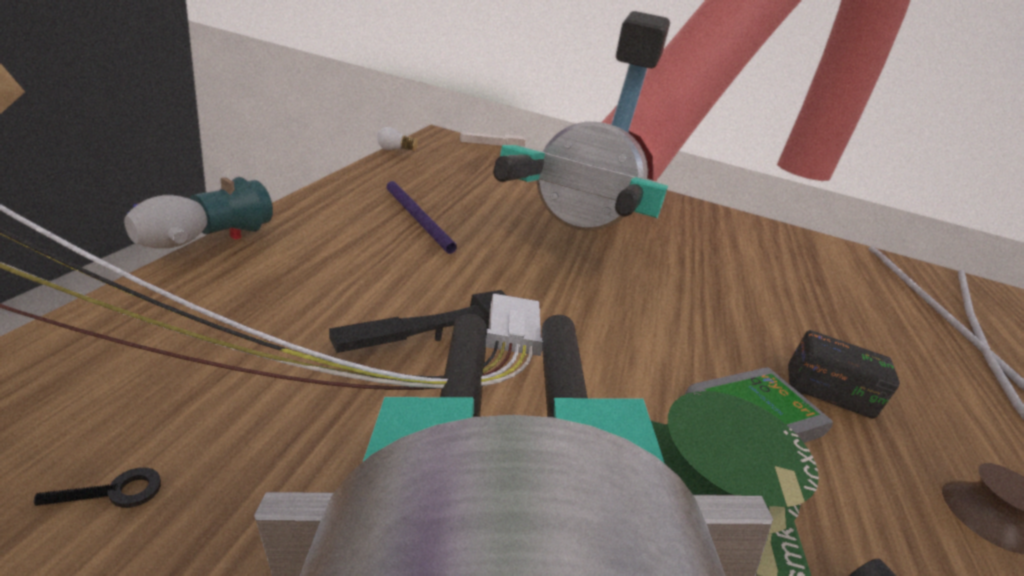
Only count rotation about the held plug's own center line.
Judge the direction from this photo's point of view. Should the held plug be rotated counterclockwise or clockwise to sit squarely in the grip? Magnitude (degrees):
Counterclockwise, 10.5°
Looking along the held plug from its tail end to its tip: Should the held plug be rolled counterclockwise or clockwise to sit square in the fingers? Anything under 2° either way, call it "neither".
Counterclockwise
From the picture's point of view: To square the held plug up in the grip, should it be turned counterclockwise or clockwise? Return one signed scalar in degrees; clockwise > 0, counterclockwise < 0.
-10.5
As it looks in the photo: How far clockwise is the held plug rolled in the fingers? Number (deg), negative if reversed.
+10.5
